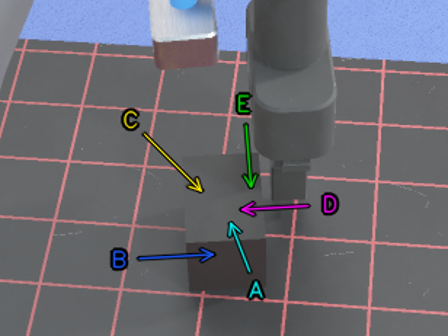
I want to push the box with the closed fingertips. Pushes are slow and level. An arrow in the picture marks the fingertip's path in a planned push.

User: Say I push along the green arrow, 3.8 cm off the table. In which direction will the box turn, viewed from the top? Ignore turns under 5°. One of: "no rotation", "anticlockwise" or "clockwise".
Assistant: clockwise
